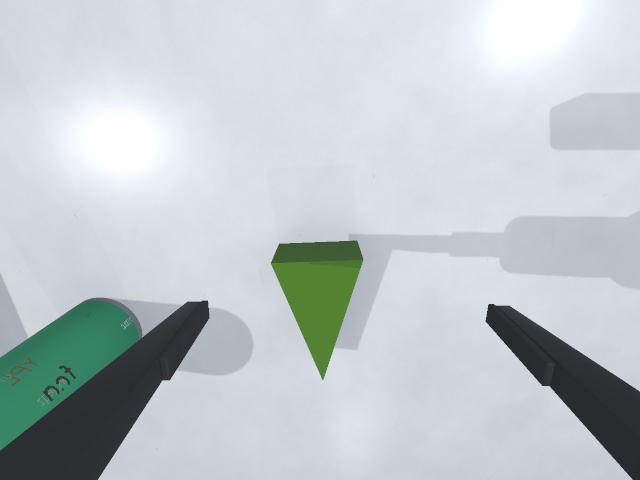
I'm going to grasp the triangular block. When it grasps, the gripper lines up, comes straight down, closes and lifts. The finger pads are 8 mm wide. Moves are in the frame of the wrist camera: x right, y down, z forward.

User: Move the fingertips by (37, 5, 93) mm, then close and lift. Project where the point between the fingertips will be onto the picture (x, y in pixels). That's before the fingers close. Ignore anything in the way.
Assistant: (393, 288)

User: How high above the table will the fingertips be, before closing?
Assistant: 15 mm

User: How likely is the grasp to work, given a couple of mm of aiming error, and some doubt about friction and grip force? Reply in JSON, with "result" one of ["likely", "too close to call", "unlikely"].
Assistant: {"result": "unlikely"}
